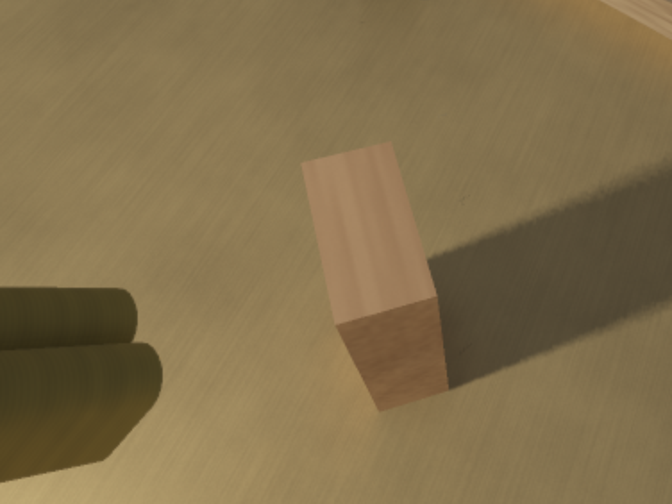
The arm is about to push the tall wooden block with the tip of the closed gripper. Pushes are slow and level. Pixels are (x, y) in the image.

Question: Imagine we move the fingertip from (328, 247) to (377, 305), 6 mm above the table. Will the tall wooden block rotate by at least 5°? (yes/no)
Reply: no
